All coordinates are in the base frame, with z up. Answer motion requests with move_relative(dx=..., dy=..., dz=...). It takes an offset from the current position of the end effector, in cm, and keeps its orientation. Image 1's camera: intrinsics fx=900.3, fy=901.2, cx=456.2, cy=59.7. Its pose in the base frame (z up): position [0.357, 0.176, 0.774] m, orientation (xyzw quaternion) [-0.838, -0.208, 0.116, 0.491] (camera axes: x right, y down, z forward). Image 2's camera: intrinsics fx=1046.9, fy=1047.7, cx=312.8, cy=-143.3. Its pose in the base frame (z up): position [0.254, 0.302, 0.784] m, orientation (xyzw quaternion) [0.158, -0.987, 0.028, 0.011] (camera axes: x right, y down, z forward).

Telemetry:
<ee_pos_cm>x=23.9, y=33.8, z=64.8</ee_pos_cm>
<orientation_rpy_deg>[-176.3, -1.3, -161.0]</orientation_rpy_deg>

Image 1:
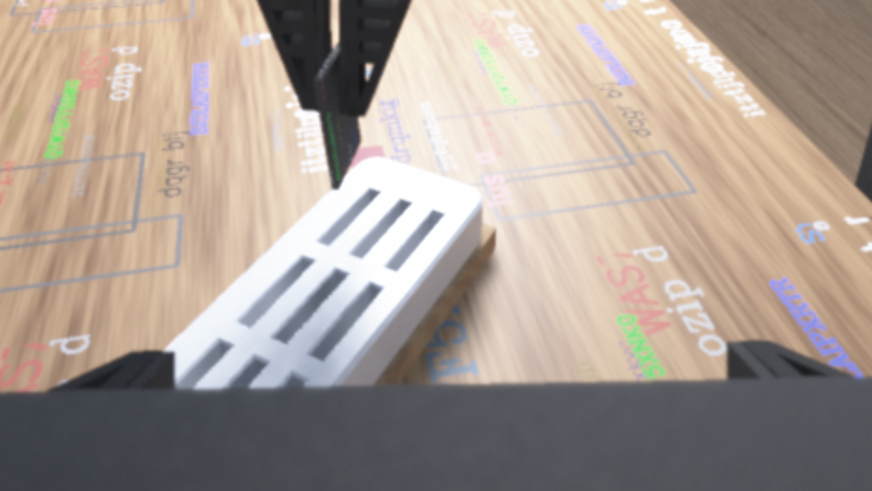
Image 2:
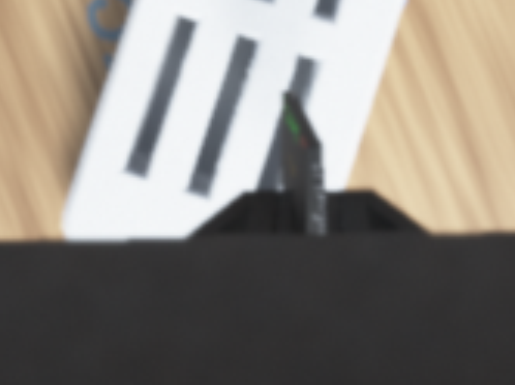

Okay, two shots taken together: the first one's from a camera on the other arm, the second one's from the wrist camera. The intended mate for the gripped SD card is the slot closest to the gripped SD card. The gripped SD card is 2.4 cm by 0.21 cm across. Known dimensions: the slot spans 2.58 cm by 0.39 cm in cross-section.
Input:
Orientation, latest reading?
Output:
[-176.3, -1.3, -161.0]
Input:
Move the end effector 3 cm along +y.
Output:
move_relative(dx=0.0, dy=3.0, dz=0.0)
